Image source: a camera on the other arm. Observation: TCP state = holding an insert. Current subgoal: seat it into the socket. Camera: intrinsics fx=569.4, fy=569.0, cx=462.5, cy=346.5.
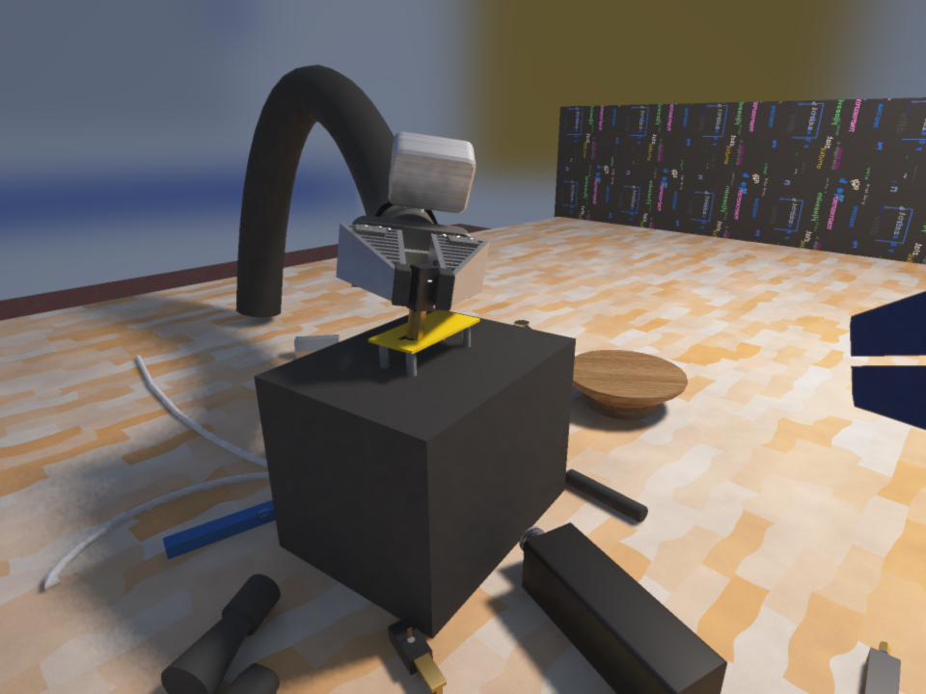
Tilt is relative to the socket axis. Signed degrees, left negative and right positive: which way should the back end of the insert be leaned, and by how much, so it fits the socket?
-8°
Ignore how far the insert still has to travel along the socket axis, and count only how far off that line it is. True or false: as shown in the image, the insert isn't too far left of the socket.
True
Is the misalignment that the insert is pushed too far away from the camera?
No
